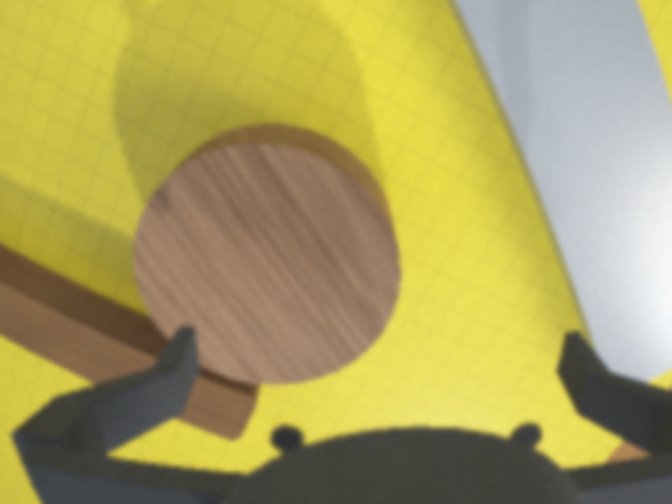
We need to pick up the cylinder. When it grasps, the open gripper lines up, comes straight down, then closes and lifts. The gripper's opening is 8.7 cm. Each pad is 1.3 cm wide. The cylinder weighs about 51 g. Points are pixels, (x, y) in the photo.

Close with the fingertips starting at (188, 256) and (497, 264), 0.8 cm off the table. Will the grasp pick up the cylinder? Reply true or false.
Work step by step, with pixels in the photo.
Way in: a finger hits the cylinder at (163, 297).
Answer: false
